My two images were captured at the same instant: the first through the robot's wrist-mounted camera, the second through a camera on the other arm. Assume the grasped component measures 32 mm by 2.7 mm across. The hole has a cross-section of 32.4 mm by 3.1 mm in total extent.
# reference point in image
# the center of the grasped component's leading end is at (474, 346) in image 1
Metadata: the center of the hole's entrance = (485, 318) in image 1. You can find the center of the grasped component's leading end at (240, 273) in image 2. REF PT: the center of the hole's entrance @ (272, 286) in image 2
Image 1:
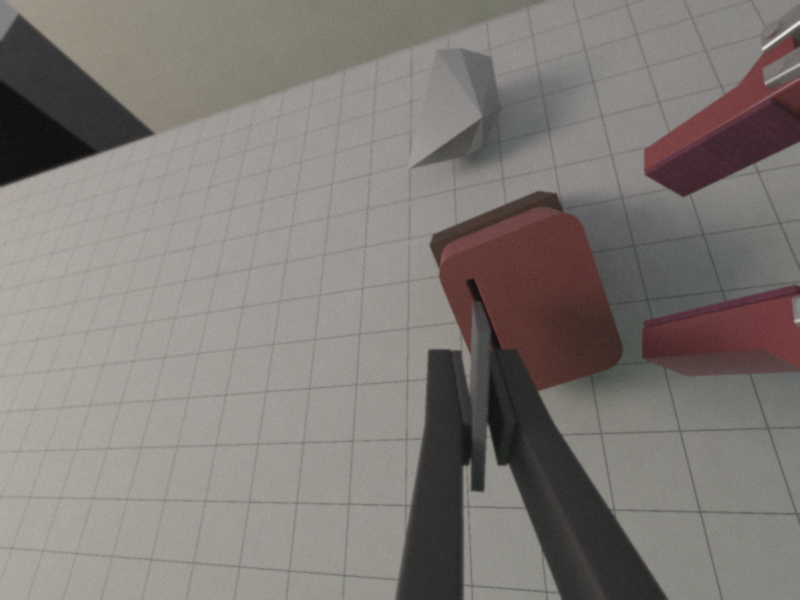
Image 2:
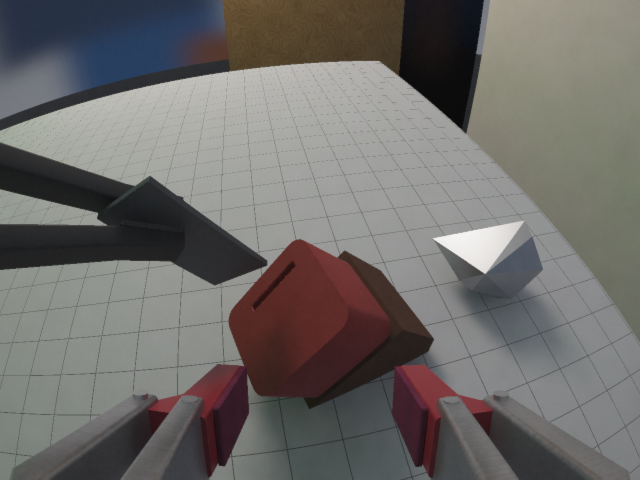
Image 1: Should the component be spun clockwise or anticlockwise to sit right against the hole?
anticlockwise
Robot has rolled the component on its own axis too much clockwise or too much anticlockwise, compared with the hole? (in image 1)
clockwise
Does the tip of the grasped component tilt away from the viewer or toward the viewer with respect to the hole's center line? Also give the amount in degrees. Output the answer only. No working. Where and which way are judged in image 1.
11 degrees away
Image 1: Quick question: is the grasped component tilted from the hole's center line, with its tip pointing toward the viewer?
No
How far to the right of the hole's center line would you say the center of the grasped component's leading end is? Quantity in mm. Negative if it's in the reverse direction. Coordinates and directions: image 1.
-5.7
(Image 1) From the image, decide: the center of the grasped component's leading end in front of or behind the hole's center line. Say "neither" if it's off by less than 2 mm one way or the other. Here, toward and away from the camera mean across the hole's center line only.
Behind
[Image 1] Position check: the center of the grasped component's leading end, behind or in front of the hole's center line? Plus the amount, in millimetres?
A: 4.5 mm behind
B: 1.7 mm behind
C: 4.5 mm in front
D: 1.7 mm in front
A
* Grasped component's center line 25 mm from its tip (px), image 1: (476, 362)
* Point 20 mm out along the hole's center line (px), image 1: (490, 336)
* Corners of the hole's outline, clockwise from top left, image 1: (466, 281), (474, 278), (504, 353), (496, 356)
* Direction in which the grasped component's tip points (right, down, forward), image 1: [0.15, -0.08, 0.99]
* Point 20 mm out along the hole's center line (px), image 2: (241, 275)
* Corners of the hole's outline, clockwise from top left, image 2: (292, 261), (294, 265), (253, 310), (251, 305)
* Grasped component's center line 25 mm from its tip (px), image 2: (203, 251)
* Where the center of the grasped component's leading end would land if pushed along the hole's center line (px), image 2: (263, 282)
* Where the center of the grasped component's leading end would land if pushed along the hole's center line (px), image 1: (473, 331)
